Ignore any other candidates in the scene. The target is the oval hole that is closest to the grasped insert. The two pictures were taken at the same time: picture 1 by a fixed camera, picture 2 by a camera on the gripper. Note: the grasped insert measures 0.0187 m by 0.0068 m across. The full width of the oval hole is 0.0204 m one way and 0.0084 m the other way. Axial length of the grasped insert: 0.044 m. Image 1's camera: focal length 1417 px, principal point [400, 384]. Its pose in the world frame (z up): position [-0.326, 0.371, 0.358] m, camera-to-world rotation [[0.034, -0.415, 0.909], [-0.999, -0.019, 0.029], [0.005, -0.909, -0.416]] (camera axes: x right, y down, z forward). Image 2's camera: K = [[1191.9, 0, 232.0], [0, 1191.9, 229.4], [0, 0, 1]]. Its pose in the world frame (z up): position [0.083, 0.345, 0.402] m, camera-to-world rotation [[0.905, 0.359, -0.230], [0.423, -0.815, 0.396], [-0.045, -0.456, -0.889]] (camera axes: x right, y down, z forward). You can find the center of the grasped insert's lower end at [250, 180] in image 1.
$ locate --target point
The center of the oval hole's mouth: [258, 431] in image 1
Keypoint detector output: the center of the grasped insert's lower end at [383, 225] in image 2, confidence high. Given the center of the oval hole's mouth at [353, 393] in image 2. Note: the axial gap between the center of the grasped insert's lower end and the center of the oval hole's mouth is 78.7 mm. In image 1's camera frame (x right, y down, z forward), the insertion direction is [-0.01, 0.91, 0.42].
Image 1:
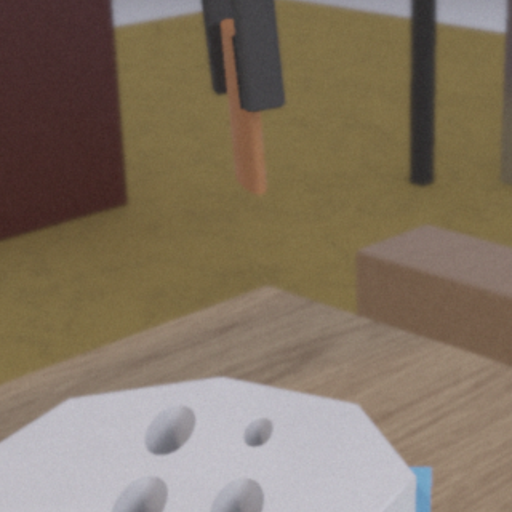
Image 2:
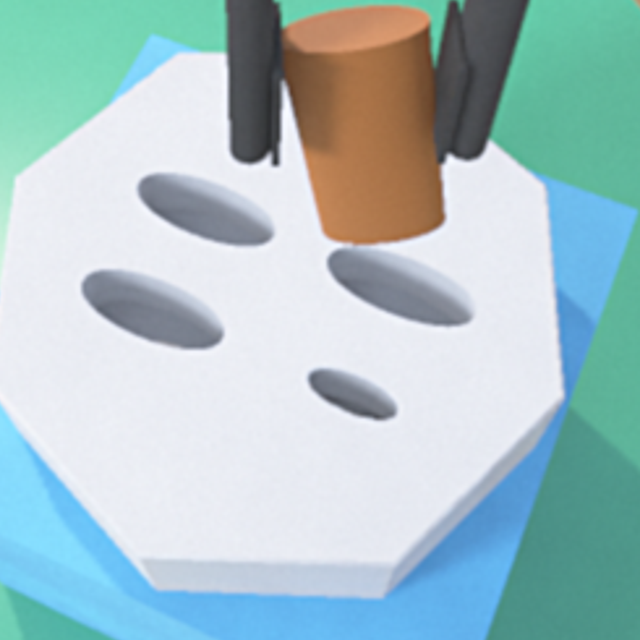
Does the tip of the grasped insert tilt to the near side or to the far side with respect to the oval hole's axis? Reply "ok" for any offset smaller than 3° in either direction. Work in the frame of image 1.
Far side
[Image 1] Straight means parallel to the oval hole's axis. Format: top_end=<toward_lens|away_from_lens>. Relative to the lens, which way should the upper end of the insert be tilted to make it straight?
top_end=away_from_lens
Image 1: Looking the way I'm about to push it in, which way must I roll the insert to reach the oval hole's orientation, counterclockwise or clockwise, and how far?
Clockwise, 25.9°.
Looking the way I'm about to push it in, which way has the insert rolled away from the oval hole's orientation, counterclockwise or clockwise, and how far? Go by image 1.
Counterclockwise, 25.9°.
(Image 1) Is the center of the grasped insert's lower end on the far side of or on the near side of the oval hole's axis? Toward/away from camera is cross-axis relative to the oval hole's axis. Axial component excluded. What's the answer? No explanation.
Far side
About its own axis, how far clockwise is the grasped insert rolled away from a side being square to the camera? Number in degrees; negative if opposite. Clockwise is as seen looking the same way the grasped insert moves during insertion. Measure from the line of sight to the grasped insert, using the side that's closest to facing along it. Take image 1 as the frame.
-16.8
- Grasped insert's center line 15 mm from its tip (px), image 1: [246, 131]
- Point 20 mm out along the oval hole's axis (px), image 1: [256, 371]
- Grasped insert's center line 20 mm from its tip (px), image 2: [370, 147]
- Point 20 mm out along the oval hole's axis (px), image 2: [357, 359]
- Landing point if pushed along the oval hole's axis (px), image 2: [358, 398]
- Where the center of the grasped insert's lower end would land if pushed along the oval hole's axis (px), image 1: [260, 429]
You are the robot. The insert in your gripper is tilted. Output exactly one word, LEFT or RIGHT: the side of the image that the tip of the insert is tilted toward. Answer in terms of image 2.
RIGHT
